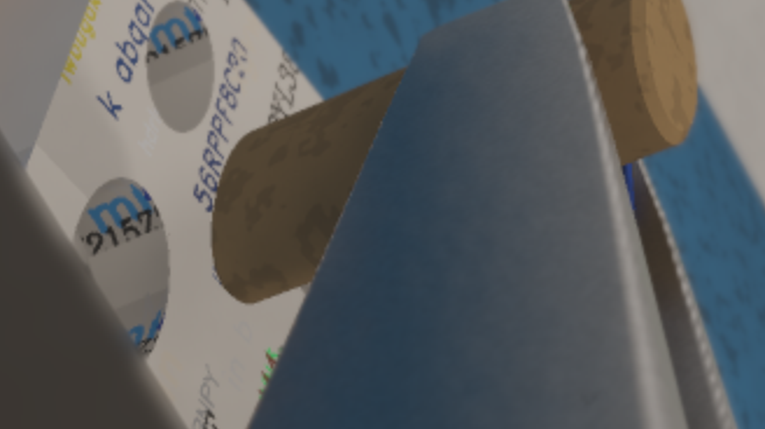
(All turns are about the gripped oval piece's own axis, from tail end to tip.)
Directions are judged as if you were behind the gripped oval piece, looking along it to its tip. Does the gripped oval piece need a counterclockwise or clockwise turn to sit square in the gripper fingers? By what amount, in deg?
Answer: 11.1 deg clockwise
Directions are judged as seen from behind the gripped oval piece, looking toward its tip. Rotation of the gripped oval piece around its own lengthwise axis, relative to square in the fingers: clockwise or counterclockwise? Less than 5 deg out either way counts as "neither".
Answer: counterclockwise
